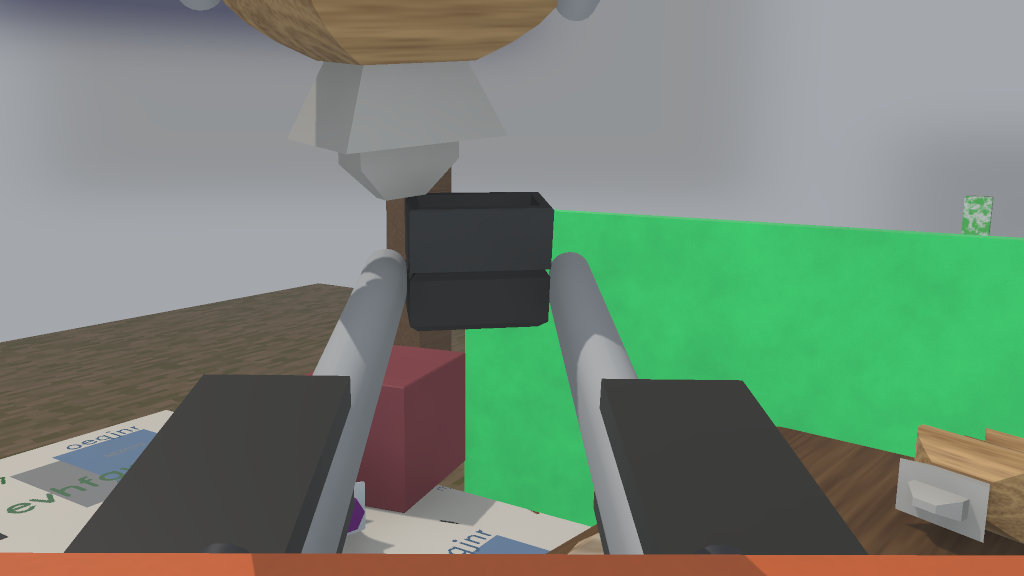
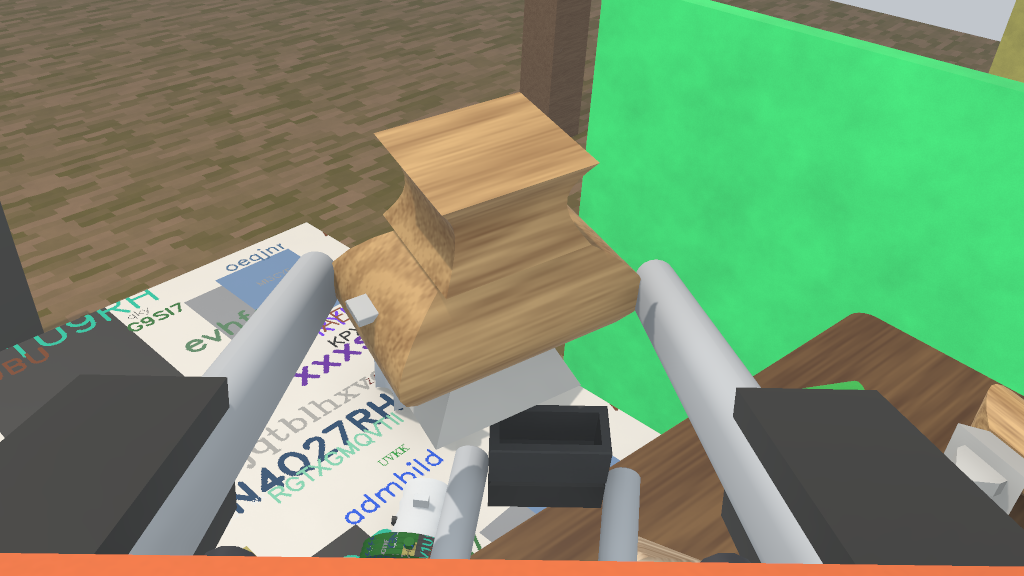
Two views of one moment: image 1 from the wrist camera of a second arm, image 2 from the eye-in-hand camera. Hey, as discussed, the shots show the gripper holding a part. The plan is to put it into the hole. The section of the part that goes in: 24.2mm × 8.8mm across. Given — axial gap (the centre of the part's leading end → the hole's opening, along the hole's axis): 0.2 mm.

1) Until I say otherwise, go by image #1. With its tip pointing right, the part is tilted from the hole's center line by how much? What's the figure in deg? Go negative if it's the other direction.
+2
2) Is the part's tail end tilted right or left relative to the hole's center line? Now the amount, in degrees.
2 degrees left
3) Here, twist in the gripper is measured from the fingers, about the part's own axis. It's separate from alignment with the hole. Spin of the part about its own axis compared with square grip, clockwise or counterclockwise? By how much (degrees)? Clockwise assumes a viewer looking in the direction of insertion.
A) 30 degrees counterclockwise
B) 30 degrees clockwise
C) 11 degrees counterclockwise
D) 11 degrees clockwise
A
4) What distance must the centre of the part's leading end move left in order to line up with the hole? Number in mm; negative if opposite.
-16.2
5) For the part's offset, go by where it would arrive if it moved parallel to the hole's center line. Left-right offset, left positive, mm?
16.2 mm
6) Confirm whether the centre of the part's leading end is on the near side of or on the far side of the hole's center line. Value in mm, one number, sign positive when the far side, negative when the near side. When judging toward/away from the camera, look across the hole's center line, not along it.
+1.7
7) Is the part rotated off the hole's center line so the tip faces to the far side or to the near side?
Near side
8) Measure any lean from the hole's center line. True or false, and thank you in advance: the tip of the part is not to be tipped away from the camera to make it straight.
False
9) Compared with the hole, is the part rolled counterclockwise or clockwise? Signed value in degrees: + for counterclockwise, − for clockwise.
+30
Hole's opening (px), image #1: (477, 200)
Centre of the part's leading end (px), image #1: (401, 196)
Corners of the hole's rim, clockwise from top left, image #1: (416, 195), (531, 194), (540, 205), (420, 207)
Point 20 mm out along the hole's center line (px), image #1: (480, 105)
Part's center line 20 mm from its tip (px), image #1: (398, 100)
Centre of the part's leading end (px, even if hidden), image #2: (486, 414)
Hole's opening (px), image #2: (550, 427)
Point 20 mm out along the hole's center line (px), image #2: (556, 377)
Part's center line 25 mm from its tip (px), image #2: (486, 346)
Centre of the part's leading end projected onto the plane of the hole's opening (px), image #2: (486, 415)
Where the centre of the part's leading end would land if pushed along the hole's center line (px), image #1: (401, 197)
